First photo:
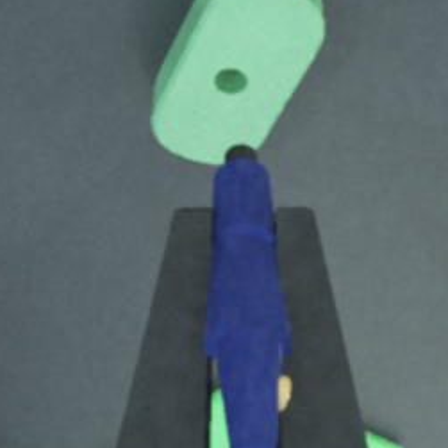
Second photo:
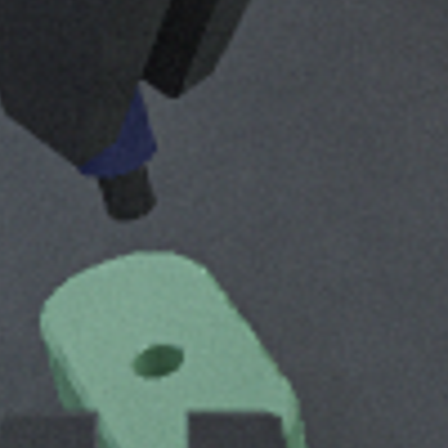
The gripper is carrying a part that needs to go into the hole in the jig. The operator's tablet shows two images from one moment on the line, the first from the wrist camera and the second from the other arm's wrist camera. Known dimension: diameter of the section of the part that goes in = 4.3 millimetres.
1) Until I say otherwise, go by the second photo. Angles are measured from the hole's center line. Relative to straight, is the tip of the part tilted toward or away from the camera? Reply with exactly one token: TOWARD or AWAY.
TOWARD

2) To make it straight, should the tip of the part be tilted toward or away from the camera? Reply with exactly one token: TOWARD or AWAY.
AWAY

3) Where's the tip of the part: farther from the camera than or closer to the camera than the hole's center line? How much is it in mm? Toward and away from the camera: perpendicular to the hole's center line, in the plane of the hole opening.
1 mm farther

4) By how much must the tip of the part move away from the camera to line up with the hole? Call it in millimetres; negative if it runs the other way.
-1
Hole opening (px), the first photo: (230, 82)
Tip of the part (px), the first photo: (240, 156)
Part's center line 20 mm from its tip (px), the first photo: (245, 263)
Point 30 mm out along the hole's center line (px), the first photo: (230, 246)
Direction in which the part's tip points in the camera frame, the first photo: [-0.12, -0.54, 0.83]
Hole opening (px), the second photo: (158, 359)
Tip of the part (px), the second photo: (132, 208)
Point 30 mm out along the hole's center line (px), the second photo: (95, 79)
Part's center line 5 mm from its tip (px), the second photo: (117, 158)
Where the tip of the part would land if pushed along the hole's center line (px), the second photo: (163, 349)
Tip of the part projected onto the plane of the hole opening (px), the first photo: (240, 78)

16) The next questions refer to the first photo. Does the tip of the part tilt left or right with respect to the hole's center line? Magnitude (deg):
1° left

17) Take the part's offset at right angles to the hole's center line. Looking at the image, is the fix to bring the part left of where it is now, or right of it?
The fix is to bring it left.

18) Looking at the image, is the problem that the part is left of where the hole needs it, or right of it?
It's right of it.
